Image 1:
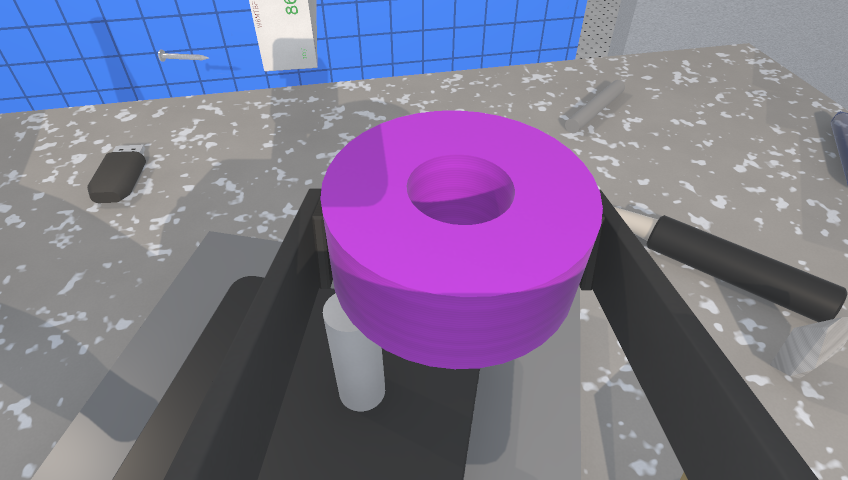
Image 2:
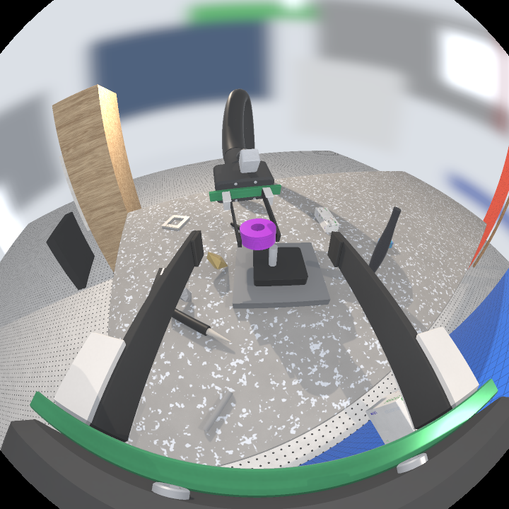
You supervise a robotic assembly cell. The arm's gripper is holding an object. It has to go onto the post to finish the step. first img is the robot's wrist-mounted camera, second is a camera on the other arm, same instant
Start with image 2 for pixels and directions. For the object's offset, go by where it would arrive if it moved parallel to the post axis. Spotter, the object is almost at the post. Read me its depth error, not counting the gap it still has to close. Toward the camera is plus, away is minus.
+5.2 mm
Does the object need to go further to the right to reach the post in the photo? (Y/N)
Y
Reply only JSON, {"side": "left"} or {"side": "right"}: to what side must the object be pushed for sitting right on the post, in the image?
{"side": "right"}
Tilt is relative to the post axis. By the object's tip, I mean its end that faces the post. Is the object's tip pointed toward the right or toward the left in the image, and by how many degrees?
Toward the right, 2°
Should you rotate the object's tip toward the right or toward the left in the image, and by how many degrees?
Toward the left, 2°
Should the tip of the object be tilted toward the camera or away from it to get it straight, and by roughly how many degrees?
Away from the camera, 2°
